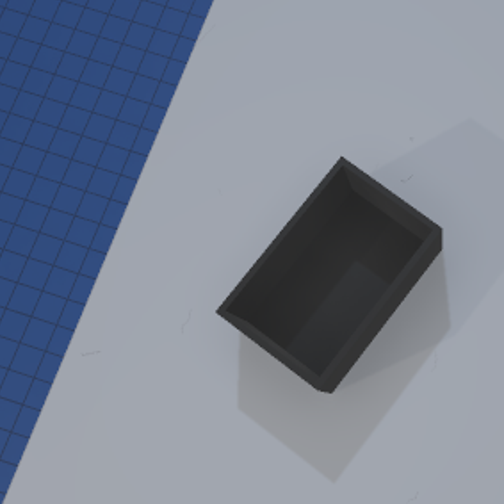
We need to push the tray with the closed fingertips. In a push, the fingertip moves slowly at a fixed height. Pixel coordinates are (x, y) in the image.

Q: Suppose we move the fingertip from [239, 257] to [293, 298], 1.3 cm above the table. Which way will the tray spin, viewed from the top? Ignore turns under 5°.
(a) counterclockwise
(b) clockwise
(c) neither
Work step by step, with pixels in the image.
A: In the image, it goes mostly right.
The center of mass is at [337, 279].
The push's line passes below the center of mass.
Pushing right, below the center of mass, turns it counterclockwise.
Answer: a
